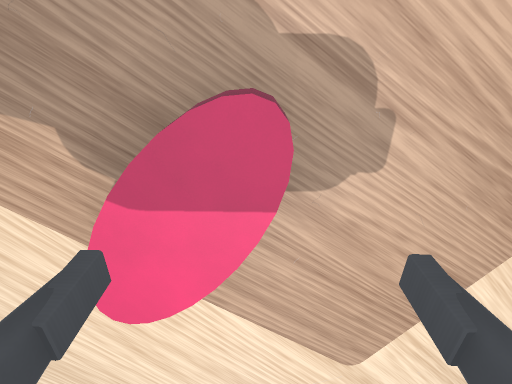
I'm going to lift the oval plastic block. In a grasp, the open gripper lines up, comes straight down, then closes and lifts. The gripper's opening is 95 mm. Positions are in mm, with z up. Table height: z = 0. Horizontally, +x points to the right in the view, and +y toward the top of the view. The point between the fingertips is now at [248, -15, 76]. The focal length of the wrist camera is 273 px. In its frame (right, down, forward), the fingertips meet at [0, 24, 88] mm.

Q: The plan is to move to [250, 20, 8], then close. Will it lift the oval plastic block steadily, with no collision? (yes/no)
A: no
